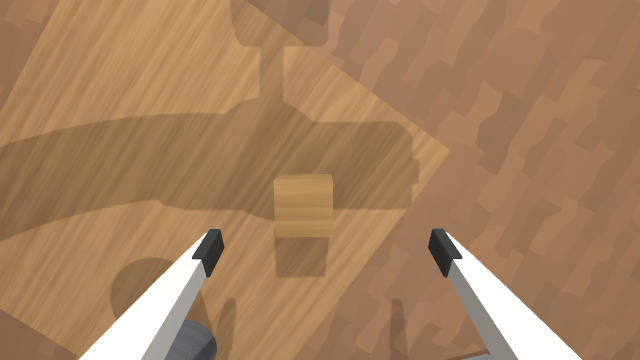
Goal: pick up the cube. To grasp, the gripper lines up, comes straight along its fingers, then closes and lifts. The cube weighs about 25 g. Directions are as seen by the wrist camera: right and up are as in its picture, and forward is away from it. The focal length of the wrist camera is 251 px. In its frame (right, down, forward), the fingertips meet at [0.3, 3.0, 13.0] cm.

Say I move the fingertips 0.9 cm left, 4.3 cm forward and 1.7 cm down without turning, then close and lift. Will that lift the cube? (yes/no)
no
